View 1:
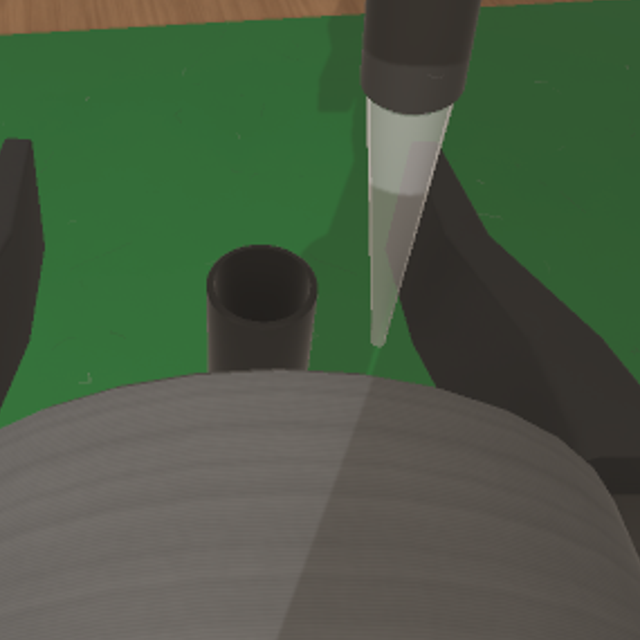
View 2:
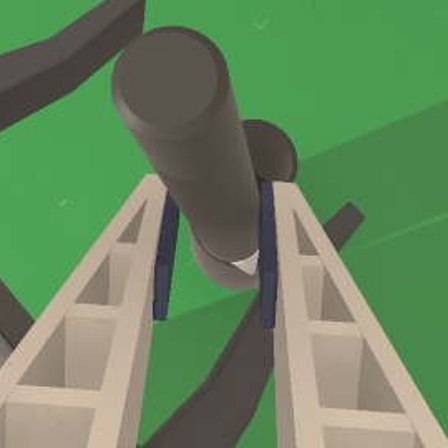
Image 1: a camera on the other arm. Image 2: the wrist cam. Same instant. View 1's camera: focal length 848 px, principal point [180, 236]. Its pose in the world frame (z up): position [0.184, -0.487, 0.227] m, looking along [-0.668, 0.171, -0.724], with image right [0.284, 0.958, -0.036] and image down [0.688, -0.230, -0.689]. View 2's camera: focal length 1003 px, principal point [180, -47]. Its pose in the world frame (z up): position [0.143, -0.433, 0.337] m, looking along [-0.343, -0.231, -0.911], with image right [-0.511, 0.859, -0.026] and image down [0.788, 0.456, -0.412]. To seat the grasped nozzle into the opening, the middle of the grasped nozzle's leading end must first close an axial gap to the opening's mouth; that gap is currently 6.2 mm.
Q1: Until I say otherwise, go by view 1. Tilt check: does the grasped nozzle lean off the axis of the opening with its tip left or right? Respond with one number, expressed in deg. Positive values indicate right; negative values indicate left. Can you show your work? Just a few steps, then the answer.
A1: Tip at [378, 341]
50 mm back along its center line: [410, 94]
If it were straight, that would be at [437, 74]
The difference has a component of 26.6 px left
At about 9.31 px/mm, that's 26.6 / 9.31 = 2.9 mm
Its top leans asin(2.9 / 50) = 3° that way, so its tip points right
Answer: 3
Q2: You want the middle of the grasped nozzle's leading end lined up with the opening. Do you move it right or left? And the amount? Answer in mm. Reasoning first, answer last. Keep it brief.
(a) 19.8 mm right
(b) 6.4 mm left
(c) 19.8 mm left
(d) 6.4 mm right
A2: Tip at [378, 341], opening at [261, 283]
Gap along the axis ≈ 6.2 mm
Pushed straight in, it lands at [372, 364]
Its miss has a component of 120.2 px right
Scale that way ≈ 6.07 px/mm
Offset = 120.2 / 6.07 = 19.8 mm
Answer: c
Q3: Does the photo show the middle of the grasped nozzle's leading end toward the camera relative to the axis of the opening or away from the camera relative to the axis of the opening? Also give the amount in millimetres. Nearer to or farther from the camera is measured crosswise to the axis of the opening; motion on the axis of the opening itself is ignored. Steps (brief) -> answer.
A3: View 1: tip at [378, 341], opening at [261, 283]
View 2: tip at [250, 270], opening at [254, 161]
Let g be the gap along the axis, d the offset away from view 1's camera, and s the offset to the right in view 1
s ≈ 19.8 mm
In view 1 it looks -7.9 mm out along the axis: 0.65 g + 0.76 d - 0.08 s = -7.9
In view 2 it looks 3.4 mm across the axis (right is positive): 0.73 d + 0.68 s = 3.4
Solving: g = 6.4 mm, d = -13.8 mm
Answer: toward, 13.8 mm
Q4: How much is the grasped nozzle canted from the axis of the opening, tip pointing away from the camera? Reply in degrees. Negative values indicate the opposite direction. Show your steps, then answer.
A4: If it were straight, the grasped nozzle would be seen about 38° from end-on
It's seen about 33° from end-on
Its top leans 38 - 33 = 5° toward the camera, so its tip points away from the camera
Answer: 5
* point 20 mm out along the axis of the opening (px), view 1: [266, 201]
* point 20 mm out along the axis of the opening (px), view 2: [258, 139]
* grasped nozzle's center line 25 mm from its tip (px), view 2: [243, 252]
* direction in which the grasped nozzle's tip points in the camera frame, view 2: [0.12, 0.42, 0.90]
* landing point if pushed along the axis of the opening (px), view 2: [249, 273]
